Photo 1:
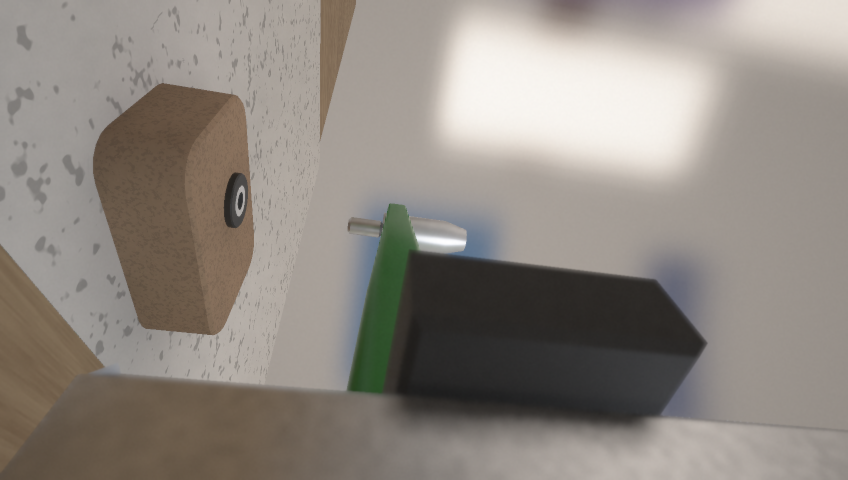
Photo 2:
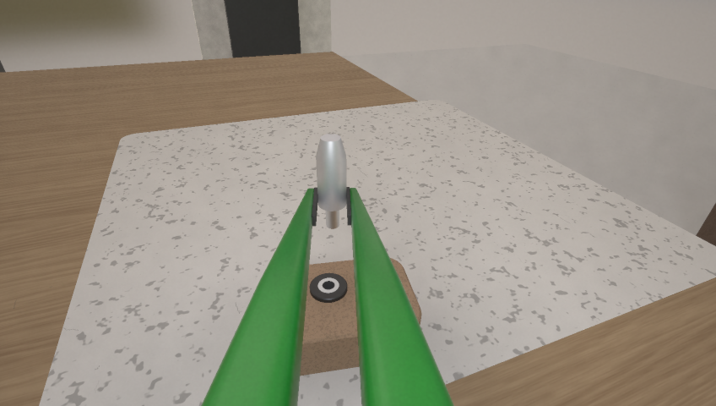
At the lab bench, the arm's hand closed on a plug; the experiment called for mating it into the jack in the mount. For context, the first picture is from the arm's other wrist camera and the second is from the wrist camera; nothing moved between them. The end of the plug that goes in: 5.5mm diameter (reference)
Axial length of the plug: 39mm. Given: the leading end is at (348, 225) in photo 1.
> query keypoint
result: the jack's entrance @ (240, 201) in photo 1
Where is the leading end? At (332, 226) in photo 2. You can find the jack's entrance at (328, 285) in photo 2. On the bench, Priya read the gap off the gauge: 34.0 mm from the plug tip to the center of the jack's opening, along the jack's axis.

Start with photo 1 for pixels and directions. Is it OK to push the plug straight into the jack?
Not yet. Move the plug 0.0031 m toward the top of the picture. Then push it straight in.
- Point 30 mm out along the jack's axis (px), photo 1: (336, 214)
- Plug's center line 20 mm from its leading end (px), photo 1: (409, 233)
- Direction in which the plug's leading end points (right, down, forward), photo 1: [-0.98, -0.13, -0.13]
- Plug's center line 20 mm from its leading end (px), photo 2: (331, 183)
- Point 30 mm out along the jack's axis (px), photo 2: (326, 232)
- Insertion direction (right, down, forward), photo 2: [-0.02, 0.84, 0.54]
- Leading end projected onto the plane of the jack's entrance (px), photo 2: (334, 287)
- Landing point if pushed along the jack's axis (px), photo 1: (239, 210)
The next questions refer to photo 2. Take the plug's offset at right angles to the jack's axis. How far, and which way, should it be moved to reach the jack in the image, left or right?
2.7 mm left
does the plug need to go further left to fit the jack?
yes
